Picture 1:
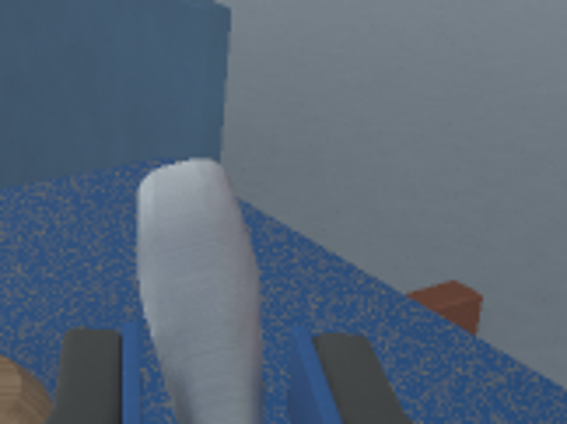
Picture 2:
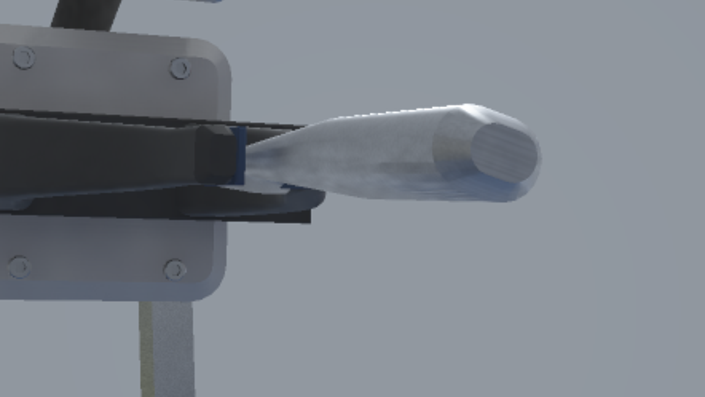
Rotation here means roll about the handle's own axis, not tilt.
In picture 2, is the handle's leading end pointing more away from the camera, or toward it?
toward

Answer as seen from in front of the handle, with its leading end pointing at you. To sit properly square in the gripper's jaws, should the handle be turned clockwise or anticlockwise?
anticlockwise

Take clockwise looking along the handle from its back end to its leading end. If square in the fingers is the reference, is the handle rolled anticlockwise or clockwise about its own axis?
anticlockwise
